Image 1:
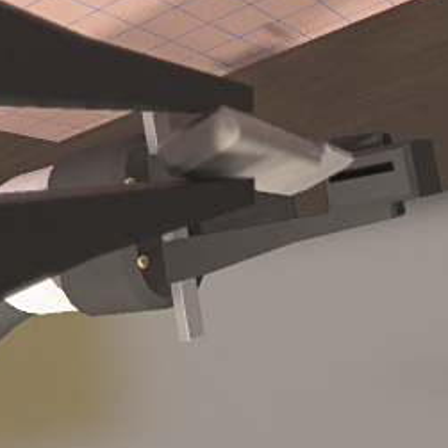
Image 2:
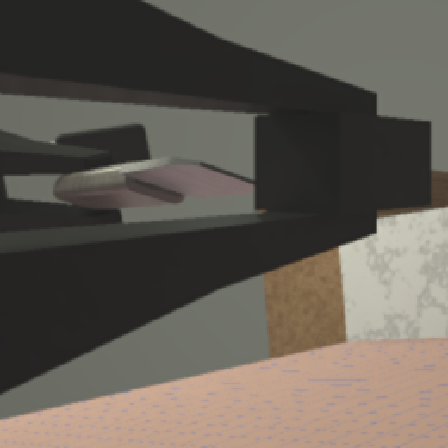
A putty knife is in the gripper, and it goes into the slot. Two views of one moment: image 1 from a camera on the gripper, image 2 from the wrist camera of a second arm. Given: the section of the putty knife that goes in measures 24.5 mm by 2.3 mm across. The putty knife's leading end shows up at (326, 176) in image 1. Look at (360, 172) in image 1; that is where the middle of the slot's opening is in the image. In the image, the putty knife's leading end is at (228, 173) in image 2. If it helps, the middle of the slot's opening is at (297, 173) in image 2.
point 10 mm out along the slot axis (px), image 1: (347, 173)
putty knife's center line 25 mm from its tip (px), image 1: (304, 170)
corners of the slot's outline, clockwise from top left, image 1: (327, 173), (392, 160), (394, 170), (329, 183)
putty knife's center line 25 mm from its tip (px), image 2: (181, 179)
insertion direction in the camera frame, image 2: [0.84, 0.00, -0.54]
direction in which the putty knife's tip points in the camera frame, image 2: [0.69, -0.08, -0.72]
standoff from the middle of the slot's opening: 19.2 mm
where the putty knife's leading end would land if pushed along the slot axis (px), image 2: (287, 174)
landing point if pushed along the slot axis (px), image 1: (351, 173)
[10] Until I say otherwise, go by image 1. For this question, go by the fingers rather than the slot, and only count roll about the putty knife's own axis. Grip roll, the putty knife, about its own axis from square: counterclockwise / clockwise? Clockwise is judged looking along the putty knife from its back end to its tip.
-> counterclockwise
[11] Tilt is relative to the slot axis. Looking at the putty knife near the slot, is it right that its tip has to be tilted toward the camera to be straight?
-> Yes
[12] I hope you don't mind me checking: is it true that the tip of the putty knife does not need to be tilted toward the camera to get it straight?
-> No
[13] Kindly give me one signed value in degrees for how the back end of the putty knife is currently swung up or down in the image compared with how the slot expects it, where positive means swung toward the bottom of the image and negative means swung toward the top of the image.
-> -5.7°
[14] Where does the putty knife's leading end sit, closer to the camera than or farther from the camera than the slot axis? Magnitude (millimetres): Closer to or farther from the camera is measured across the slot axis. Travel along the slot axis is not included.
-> 3.5 mm farther
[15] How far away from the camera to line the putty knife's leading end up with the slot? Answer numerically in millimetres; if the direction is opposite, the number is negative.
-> -3.5
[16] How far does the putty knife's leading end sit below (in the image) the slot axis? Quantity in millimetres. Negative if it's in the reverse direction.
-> 0.2
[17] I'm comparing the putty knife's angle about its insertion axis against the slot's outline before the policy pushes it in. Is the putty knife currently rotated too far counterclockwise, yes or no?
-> Yes.
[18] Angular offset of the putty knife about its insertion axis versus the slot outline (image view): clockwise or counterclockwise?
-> counterclockwise
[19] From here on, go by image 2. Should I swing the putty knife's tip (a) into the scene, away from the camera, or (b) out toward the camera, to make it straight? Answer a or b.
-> a
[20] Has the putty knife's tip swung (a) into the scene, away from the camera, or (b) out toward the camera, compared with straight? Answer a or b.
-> b
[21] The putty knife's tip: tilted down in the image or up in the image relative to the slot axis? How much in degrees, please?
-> 4.2° up
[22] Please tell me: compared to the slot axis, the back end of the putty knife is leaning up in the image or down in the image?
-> down
